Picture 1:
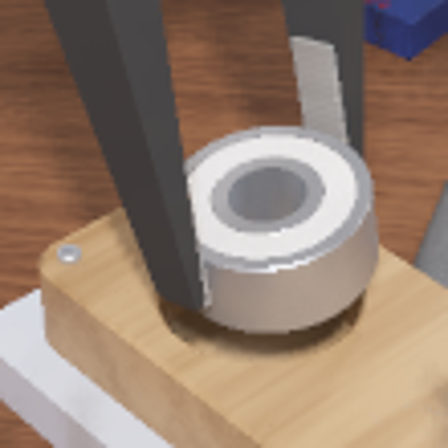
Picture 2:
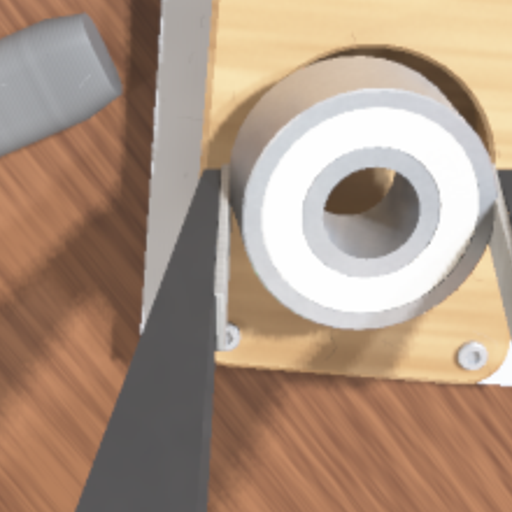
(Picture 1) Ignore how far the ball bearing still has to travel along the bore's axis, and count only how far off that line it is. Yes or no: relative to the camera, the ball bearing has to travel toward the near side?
Yes

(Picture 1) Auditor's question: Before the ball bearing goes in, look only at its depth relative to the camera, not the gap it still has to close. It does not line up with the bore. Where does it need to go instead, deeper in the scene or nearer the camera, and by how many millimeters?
Nearer the camera, 2 mm

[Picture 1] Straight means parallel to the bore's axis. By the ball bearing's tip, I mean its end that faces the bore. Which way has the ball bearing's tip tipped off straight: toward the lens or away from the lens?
Away from the lens, by 5°.

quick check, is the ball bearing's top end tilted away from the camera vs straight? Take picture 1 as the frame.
no

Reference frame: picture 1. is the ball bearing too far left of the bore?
no

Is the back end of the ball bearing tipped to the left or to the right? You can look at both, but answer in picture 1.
left

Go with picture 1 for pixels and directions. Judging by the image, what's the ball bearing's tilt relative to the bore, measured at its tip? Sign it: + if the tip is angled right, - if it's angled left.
7°
